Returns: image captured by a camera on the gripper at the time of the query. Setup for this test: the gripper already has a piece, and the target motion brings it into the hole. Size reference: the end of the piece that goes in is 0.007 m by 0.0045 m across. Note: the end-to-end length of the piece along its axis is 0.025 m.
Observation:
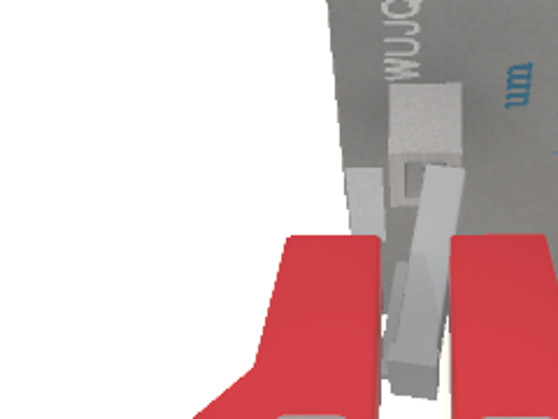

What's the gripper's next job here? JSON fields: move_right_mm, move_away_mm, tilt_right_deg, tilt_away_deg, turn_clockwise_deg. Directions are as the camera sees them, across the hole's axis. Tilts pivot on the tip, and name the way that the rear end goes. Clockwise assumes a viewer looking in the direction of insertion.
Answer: {"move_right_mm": -2.4, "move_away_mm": 3.6, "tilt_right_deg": 9, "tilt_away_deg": -2, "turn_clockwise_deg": 0}
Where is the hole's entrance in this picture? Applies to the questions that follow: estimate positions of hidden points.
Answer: (425, 180)
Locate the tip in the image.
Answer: (446, 181)
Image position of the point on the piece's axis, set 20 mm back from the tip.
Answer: (419, 340)
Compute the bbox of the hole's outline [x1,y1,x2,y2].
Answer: [404, 161, 446, 198]
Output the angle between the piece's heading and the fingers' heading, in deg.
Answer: 15°
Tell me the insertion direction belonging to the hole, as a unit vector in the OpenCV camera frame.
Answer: [0.03, -0.86, 0.51]
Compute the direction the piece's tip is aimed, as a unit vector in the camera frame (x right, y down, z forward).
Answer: [0.18, -0.87, 0.47]
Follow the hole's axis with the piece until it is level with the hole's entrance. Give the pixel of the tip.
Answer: (446, 162)
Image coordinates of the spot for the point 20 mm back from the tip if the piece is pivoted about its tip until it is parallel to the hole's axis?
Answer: (447, 339)
